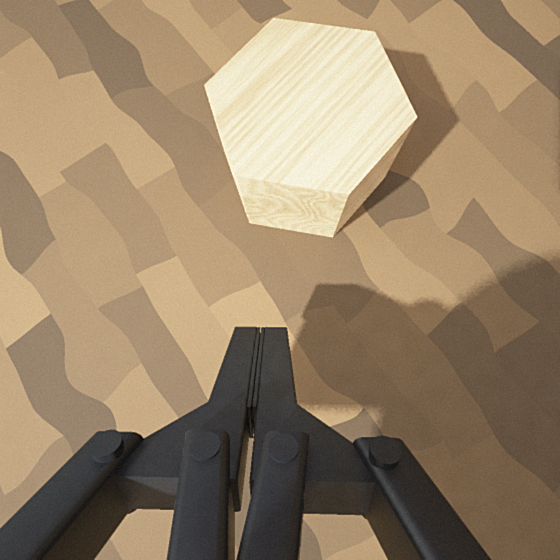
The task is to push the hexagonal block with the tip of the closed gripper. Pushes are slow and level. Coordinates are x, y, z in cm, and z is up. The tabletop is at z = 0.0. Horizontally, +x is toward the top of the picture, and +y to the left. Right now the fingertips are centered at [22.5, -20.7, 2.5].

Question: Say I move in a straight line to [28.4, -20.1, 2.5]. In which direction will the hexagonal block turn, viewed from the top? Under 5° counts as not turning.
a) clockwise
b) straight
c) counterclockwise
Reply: a

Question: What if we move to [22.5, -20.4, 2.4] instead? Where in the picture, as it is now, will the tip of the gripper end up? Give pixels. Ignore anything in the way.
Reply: [250, 342]

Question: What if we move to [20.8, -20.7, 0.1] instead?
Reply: [266, 401]

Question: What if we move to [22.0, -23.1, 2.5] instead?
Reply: [362, 359]
